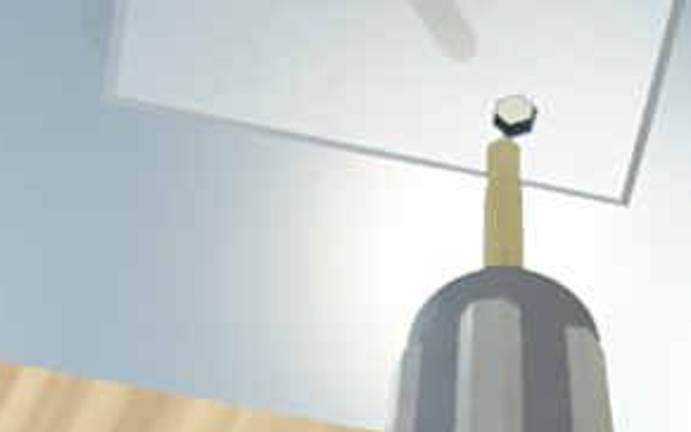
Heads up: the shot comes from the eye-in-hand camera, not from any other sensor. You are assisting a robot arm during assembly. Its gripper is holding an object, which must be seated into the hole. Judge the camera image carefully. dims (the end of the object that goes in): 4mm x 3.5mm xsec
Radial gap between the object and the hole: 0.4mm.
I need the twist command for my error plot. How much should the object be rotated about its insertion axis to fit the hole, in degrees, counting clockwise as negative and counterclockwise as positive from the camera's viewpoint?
-13°

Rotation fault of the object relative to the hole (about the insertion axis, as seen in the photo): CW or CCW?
CCW

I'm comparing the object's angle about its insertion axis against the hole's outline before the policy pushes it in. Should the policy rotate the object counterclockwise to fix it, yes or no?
No.

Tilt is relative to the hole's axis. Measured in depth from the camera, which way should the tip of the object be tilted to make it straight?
Away from the camera

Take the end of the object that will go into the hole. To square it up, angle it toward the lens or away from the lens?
Away from the lens

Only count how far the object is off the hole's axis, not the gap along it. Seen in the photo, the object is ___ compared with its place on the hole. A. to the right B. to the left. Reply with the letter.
B

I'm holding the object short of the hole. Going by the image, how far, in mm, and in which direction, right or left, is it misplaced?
1.5 mm, left

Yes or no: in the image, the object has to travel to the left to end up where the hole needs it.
No
